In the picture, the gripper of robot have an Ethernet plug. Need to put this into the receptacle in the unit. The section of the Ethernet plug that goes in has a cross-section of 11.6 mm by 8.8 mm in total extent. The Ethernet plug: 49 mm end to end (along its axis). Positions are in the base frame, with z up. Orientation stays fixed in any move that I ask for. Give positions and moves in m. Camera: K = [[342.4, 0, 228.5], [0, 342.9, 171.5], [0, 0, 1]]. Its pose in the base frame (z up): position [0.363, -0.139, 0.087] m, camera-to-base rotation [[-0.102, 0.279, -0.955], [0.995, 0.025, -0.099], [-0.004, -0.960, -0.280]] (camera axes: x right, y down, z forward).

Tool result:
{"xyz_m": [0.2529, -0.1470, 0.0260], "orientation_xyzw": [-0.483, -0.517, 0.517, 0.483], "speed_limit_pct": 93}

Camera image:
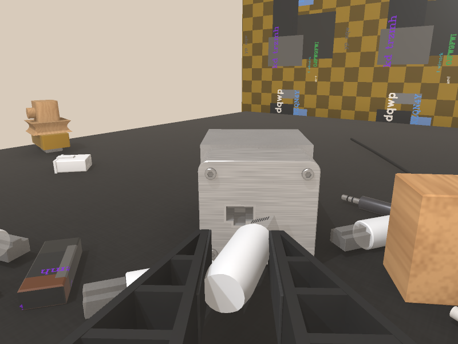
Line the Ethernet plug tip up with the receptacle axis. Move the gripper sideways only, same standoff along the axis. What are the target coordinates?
[0.2536, -0.1571, 0.0269]

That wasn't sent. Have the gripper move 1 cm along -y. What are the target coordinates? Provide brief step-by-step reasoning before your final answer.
Now at [0.2529, -0.1470, 0.0260]
Move by [0.0000, -0.0100, 0.0000]
x: 0.2529 + 0.0000 = 0.2529
y: -0.1470 - 0.0100 = -0.1570
z: 0.0260 + 0.0000 = 0.0260
So: [0.2529, -0.1570, 0.0260]
